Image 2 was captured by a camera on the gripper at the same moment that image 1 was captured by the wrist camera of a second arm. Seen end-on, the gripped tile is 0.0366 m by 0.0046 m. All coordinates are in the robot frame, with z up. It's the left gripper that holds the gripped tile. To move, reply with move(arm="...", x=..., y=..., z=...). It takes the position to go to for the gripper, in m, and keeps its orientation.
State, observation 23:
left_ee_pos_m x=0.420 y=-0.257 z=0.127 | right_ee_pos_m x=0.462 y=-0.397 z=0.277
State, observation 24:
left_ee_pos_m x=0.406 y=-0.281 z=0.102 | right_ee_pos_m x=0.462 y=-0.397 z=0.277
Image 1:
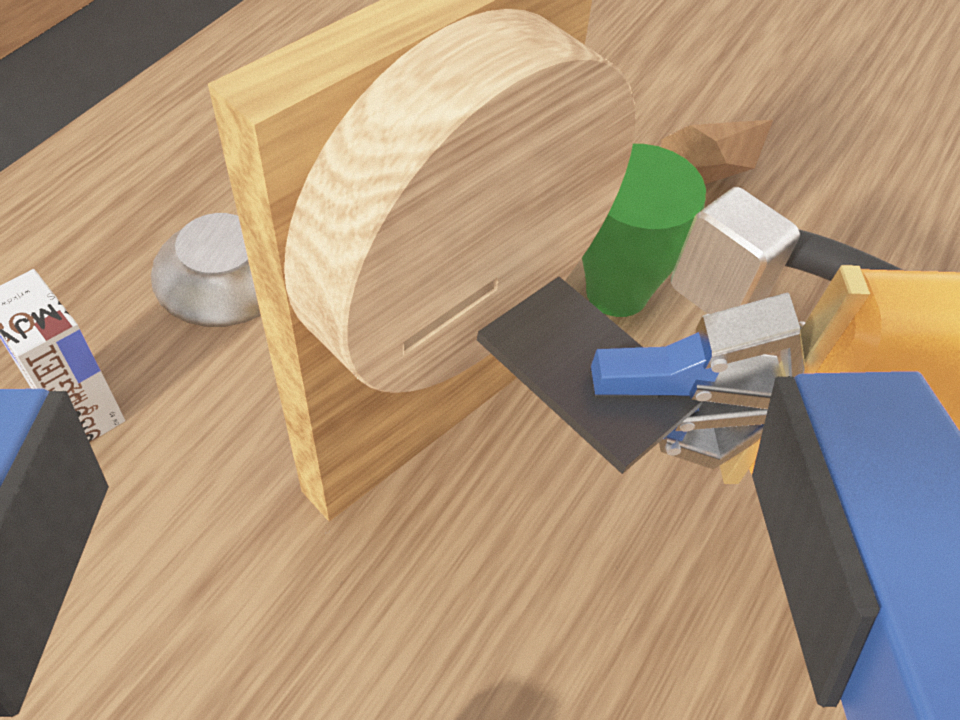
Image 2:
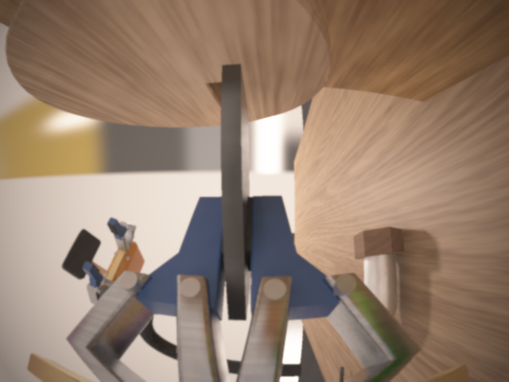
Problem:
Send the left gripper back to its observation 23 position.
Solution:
move(arm="left", x=0.420, y=-0.257, z=0.127)
